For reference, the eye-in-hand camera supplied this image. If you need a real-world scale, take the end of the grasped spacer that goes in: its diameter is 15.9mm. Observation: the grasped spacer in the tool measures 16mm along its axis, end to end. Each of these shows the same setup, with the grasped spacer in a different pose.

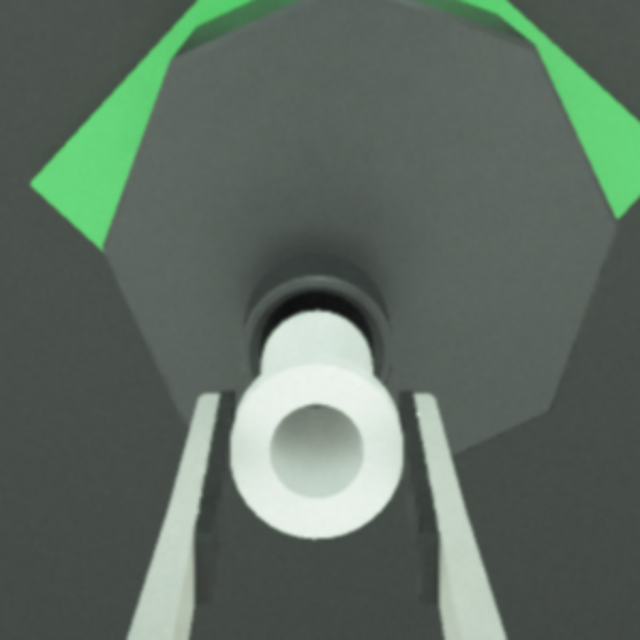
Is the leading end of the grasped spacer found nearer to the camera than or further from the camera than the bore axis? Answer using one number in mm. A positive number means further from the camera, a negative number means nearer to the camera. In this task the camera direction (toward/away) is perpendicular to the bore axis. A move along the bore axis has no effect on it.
0.0
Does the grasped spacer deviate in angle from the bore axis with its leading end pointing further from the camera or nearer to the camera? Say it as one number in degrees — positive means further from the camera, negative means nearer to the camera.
0
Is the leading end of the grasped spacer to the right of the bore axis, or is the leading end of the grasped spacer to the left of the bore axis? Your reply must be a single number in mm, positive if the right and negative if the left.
0.0

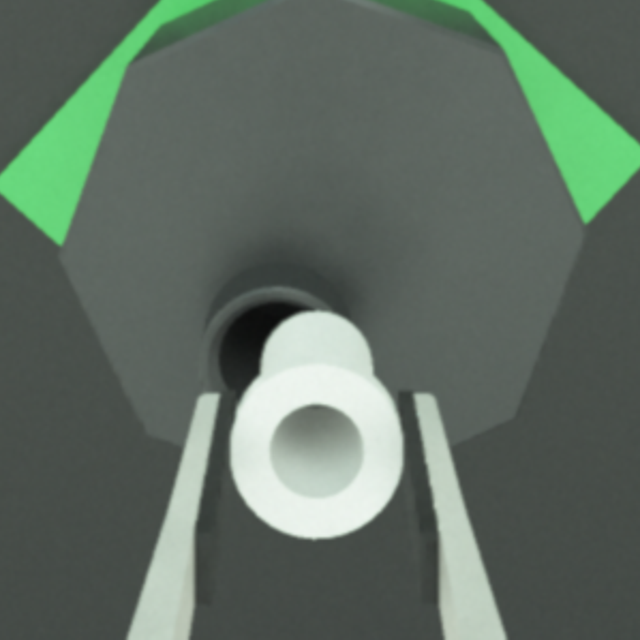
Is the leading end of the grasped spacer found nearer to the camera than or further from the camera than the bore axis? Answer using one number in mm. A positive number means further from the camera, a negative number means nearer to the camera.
-0.3
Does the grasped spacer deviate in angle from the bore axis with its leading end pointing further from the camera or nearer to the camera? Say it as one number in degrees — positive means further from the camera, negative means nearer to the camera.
2
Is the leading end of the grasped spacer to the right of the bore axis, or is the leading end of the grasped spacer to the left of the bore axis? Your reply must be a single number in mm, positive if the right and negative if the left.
5.8
